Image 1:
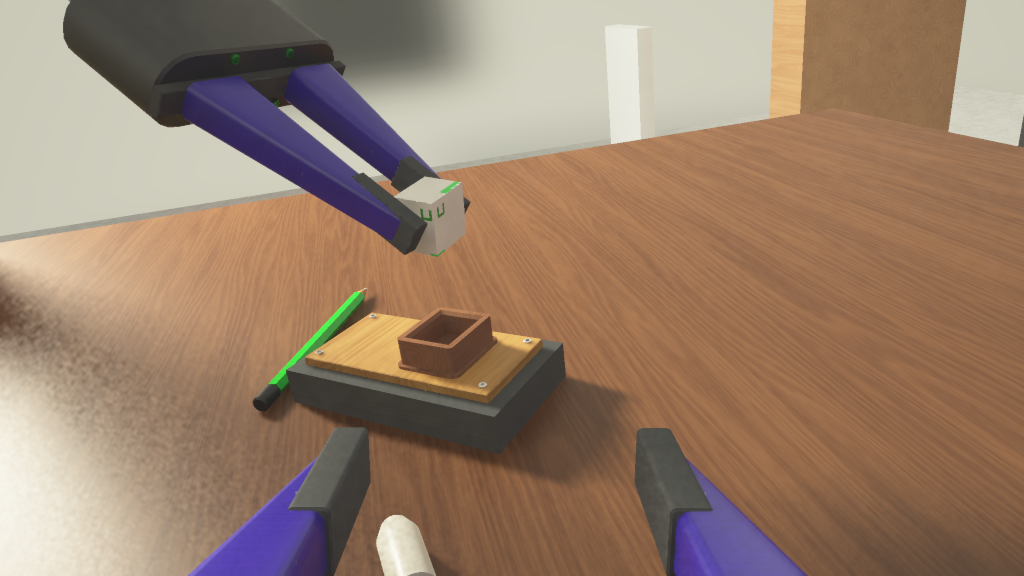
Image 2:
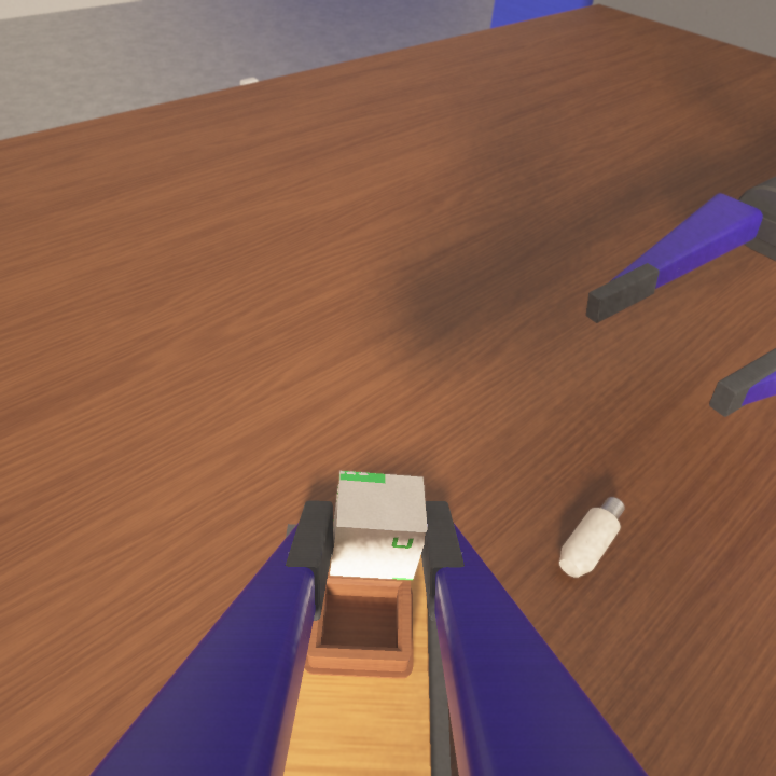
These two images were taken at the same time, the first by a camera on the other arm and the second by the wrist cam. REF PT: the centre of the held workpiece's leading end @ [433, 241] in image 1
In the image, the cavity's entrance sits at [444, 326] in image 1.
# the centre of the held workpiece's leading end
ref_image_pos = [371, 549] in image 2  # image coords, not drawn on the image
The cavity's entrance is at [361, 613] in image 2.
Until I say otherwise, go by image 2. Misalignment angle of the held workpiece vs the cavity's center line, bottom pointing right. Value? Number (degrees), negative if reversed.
-4
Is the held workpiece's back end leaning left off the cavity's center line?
no
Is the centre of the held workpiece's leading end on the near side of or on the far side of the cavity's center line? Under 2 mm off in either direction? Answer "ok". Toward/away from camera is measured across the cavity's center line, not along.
far side
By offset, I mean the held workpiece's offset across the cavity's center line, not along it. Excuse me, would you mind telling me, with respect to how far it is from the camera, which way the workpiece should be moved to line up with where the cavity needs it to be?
Nearer the camera
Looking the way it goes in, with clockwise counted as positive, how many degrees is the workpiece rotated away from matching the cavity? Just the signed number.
-2
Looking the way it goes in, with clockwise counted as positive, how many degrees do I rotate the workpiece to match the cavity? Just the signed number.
+2
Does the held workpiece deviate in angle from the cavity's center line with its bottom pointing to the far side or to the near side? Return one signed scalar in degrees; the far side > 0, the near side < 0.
-7
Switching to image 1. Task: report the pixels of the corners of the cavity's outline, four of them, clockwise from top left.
[408, 336], [441, 311], [478, 317], [447, 342]
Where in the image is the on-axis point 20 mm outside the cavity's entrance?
[438, 289]
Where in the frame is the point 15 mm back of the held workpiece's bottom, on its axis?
[430, 211]
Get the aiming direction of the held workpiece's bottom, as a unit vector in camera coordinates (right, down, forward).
[0.04, 0.86, 0.51]
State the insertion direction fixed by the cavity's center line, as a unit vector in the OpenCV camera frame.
[0.11, 0.91, 0.39]
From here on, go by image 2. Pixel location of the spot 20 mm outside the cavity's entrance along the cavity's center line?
[362, 592]
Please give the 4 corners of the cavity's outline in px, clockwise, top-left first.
[326, 581], [398, 585], [398, 646], [320, 642]
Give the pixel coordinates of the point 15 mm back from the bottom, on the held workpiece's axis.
[377, 521]
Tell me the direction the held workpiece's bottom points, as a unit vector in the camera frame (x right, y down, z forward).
[-0.13, 0.74, 0.66]
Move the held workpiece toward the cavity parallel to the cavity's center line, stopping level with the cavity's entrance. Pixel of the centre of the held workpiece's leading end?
[367, 603]
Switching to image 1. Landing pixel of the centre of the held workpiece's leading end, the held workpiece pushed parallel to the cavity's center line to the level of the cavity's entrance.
[448, 329]
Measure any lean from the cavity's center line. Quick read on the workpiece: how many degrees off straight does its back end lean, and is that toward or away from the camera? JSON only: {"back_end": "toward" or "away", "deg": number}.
{"back_end": "toward", "deg": 8}
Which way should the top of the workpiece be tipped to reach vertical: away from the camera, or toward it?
away
